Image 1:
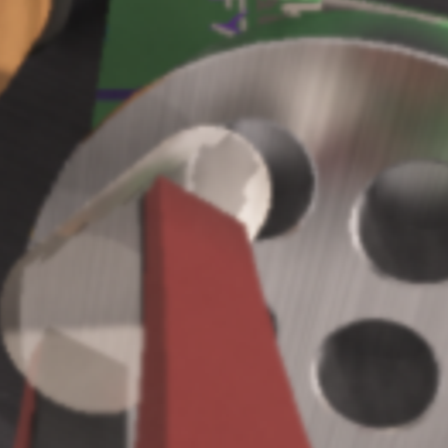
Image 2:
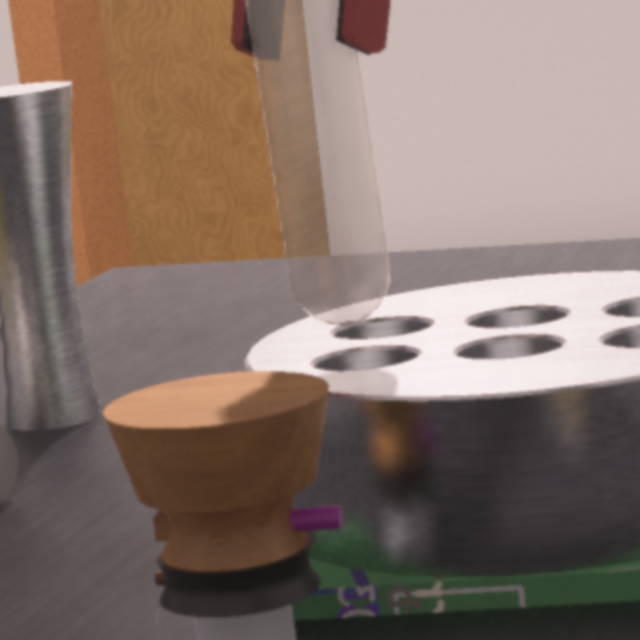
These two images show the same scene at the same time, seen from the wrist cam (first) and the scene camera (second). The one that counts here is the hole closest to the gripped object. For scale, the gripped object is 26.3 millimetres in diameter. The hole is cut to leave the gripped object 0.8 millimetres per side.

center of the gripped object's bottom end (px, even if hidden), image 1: (217, 177)
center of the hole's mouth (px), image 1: (251, 183)
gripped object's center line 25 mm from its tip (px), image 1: (191, 207)
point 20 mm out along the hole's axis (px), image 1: (231, 209)
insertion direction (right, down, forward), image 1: [0.31, -0.37, 0.88]
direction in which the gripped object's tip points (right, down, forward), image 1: [0.29, -0.33, 0.90]
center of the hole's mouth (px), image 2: (365, 357)
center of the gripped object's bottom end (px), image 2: (347, 323)
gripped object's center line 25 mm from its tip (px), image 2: (332, 228)
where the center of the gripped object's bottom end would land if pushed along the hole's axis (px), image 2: (351, 363)
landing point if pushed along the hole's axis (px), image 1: (228, 164)
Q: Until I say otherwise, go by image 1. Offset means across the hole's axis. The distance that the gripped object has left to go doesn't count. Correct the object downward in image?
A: Yes
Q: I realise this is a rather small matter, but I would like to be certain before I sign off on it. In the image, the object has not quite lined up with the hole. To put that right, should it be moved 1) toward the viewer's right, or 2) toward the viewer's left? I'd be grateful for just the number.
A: 1
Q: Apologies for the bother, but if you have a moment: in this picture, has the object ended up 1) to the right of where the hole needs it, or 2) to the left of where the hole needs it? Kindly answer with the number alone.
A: 2
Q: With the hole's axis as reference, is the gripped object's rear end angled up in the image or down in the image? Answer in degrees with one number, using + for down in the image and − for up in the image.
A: -2
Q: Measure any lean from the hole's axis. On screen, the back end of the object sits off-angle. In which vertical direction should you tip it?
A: Down
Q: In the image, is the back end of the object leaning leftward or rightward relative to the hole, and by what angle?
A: Rightward, 2°
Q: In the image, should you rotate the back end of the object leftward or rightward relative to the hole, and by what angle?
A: Leftward, 2°
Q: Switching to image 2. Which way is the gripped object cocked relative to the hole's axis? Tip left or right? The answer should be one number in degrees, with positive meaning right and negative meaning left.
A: 2
